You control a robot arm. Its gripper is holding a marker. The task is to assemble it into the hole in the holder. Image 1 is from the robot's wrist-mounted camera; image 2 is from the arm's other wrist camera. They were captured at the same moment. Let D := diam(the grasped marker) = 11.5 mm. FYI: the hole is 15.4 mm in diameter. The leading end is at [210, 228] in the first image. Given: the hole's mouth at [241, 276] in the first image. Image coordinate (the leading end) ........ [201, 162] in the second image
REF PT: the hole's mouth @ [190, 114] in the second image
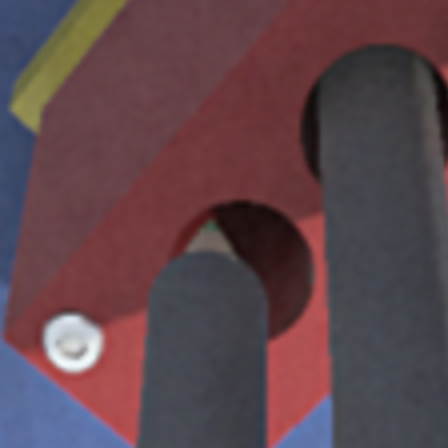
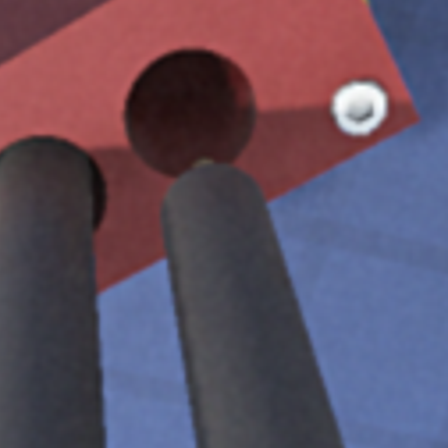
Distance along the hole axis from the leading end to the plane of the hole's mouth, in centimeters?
0.01 cm
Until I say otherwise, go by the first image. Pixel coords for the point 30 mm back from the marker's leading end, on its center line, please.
[204, 387]
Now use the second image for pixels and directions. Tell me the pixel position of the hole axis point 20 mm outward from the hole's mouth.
[204, 176]
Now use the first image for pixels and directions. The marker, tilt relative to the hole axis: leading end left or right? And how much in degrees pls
0.0 degrees
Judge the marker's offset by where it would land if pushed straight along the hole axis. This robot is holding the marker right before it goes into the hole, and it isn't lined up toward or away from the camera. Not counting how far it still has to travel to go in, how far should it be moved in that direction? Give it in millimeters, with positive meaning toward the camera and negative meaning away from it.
-4.8 mm
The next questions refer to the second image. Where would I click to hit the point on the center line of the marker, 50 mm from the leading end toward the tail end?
[246, 355]
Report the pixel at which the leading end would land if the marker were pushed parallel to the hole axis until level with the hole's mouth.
[201, 162]
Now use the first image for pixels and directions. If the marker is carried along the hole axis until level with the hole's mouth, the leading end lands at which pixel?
[210, 227]
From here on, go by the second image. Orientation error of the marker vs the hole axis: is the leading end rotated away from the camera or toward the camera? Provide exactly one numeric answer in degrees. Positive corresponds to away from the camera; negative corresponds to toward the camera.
0.0
